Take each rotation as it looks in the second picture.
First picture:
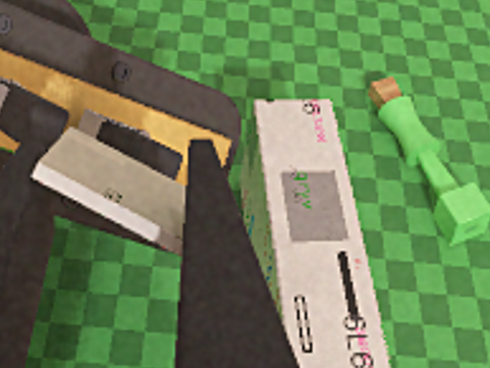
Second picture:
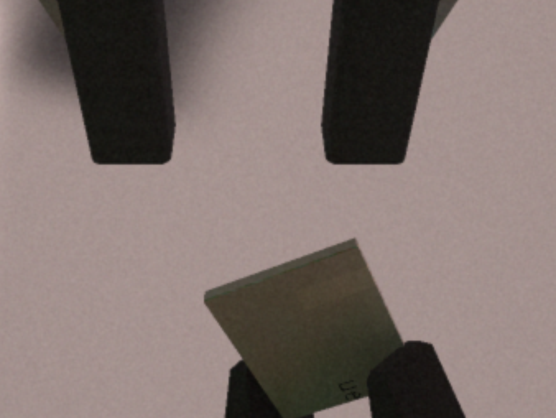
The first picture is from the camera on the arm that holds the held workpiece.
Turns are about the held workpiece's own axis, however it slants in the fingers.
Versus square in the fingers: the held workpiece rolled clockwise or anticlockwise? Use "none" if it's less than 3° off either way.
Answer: Anticlockwise
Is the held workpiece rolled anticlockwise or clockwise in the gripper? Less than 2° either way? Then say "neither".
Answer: Anticlockwise
